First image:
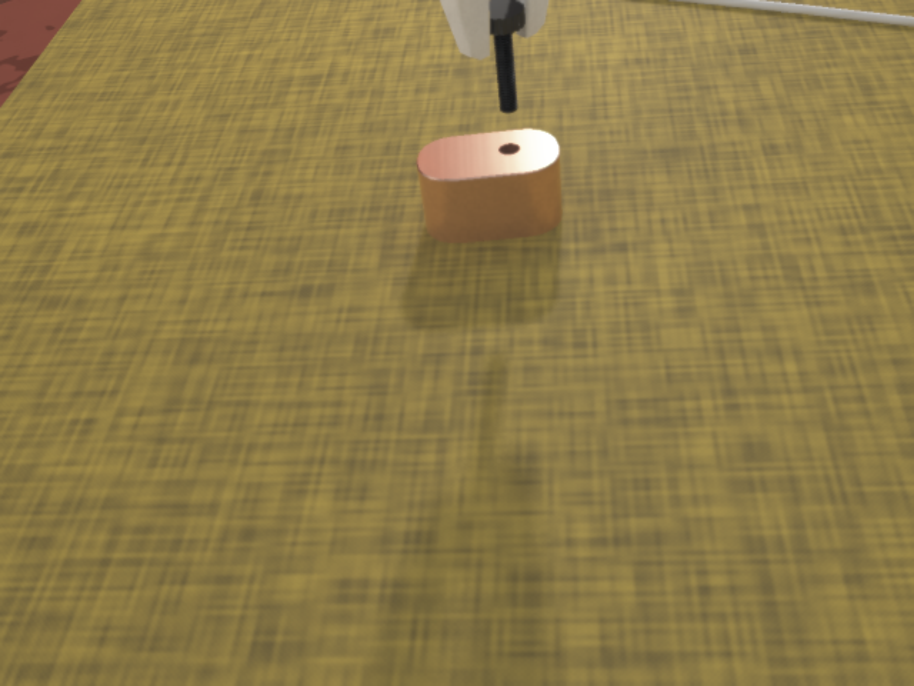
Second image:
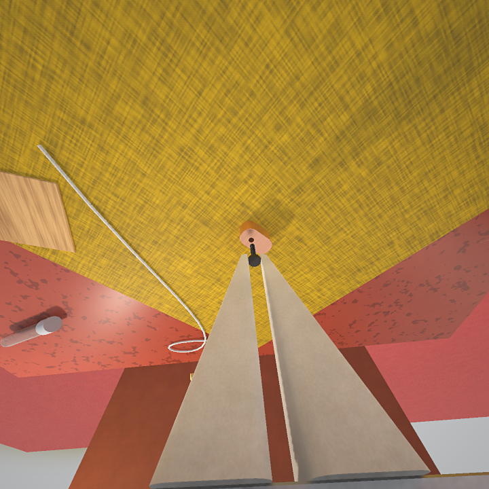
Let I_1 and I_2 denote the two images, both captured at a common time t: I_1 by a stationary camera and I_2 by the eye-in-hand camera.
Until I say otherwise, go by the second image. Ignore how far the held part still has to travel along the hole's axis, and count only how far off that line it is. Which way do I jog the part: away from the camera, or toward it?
away
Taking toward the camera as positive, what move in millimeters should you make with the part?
-0.9 mm
